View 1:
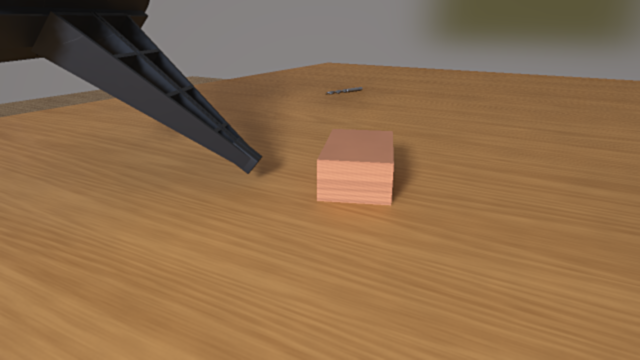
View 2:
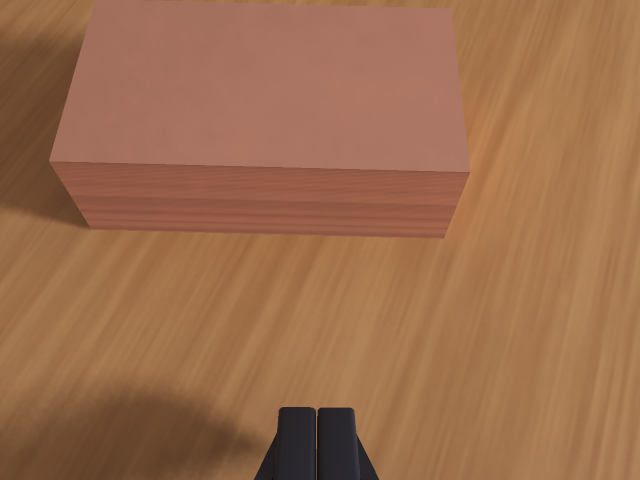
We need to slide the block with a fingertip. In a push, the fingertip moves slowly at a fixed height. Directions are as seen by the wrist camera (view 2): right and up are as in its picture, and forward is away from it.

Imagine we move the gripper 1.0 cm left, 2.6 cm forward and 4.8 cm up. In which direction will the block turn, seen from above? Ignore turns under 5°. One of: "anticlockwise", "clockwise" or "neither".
neither

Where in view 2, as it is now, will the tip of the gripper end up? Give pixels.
(268, 145)

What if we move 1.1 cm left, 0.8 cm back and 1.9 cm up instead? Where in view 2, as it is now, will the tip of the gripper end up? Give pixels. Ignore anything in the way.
(236, 318)

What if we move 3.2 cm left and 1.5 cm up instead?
(110, 337)
